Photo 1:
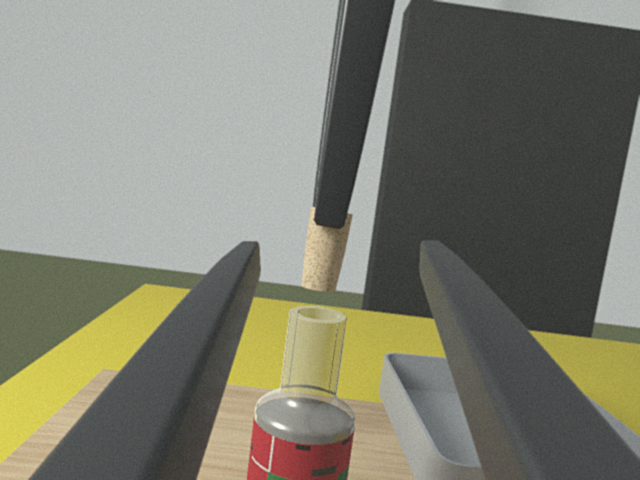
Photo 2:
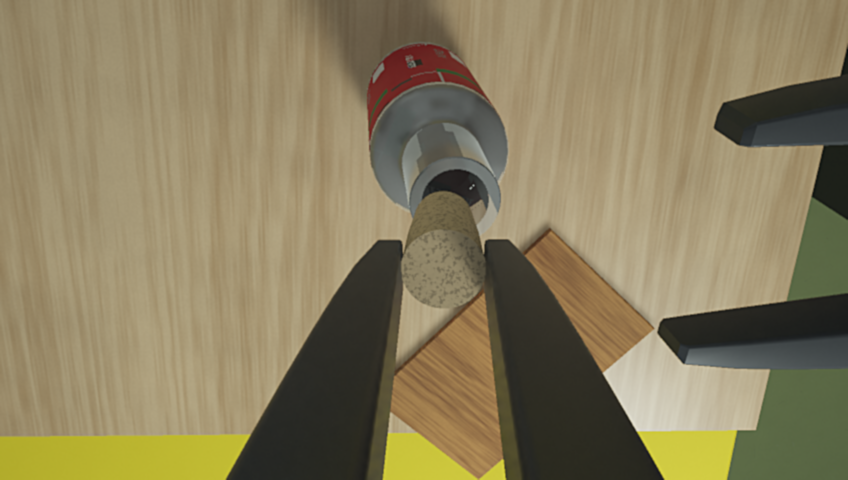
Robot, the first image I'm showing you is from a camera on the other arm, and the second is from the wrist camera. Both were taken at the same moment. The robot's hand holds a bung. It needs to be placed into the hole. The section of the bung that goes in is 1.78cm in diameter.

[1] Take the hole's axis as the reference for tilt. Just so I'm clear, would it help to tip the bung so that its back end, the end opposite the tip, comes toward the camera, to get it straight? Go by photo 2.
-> No

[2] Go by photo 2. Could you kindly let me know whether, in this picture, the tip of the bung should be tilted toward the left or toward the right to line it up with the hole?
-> The tip should be tilted toward the left.

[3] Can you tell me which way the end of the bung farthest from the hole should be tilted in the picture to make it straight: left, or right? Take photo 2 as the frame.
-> Right

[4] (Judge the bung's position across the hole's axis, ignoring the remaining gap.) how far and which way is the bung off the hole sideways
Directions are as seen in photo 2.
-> 4.4 mm left

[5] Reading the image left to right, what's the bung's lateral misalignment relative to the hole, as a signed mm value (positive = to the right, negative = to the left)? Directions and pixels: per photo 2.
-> -4.4 mm

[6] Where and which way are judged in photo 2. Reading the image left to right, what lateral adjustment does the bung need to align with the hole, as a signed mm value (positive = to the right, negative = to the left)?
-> +4.4 mm
